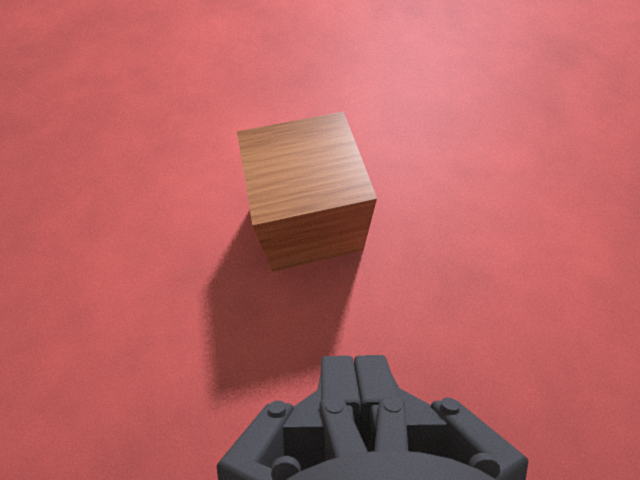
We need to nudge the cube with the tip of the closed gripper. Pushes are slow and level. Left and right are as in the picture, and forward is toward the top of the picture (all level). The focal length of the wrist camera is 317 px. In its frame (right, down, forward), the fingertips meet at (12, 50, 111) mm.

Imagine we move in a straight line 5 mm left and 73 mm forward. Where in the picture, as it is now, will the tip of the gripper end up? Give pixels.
(334, 204)

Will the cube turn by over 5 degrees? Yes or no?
Yes

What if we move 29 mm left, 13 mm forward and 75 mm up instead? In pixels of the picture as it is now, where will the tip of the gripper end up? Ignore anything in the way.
(202, 273)
